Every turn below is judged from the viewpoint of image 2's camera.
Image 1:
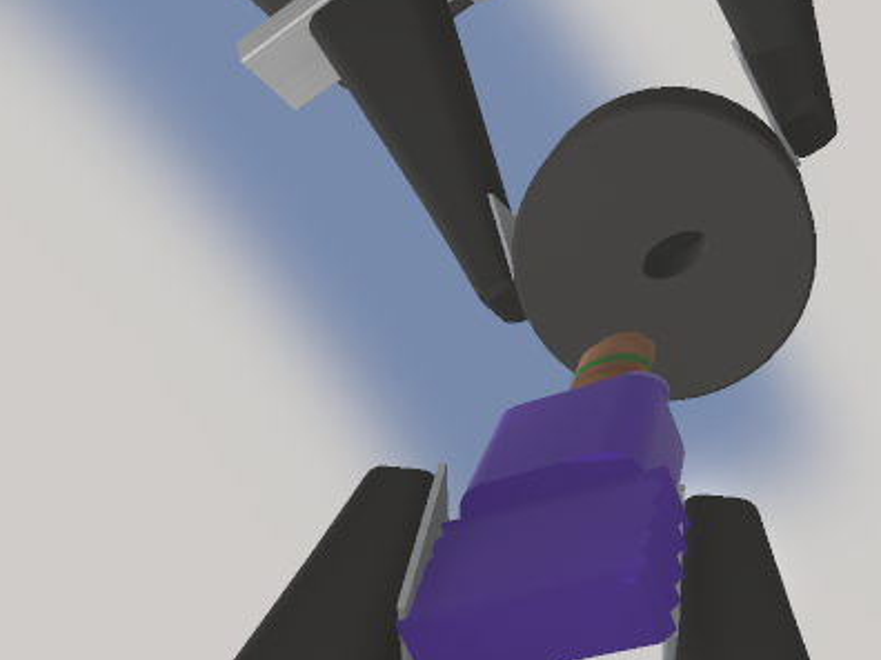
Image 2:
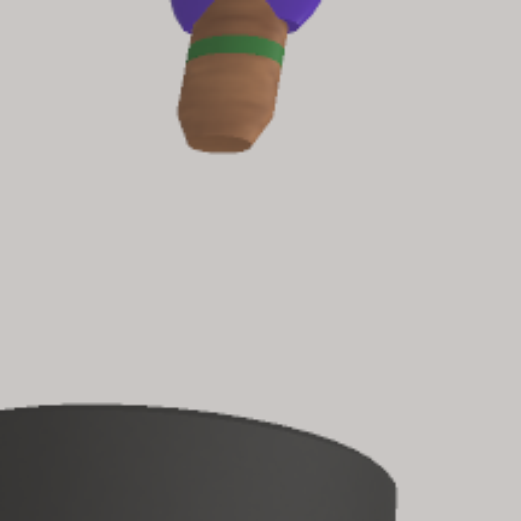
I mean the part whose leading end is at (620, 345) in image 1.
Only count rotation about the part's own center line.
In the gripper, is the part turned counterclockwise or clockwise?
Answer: Clockwise
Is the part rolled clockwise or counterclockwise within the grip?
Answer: Clockwise
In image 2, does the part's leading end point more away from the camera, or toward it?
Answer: Toward
